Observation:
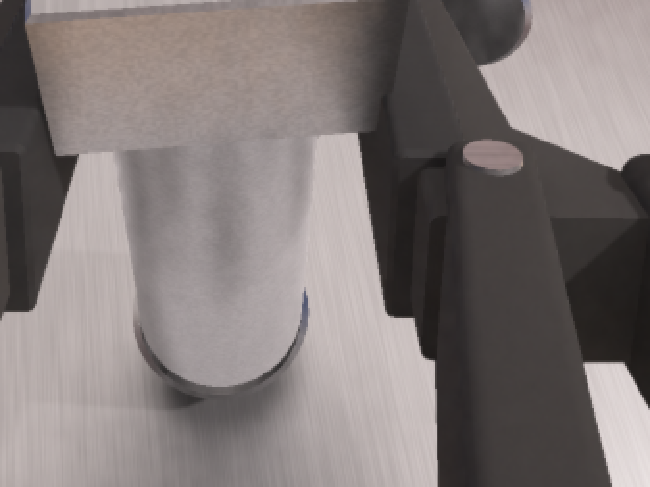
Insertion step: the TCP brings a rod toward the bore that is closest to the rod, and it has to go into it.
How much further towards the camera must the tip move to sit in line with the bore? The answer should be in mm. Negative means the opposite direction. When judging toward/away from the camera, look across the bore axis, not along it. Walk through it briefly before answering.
Tip at x=220, y=305, bore at x=220, y=309
Gap along the axis ≈ 10.8 mm
Pushed straight in, it lands at x=222, y=333
Its miss has a component of 24.1 px towards the camera
Scale that way ≈ 6.37 px/mm
Offset = 24.1 / 6.37 = 3.8 mm
Answer: -3.8
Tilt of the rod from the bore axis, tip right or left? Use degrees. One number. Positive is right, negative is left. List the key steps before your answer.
Tip at x=220, y=305
50 mm back along its center line: x=214, y=122
If it were straight, that would be at x=213, y=123
The difference has a component of 1.5 px right
At about 8.85 px/mm, that's 1.5 / 8.85 = 0.2 mm
Its upper end leans asin(0.2 / 50) = 0° that way
Answer: 0
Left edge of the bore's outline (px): x=139, y=314
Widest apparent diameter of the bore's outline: 162 px
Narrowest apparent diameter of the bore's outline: 156 px
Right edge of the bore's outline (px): x=301, y=305
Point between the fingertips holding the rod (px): x=223, y=51
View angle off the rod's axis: 23°
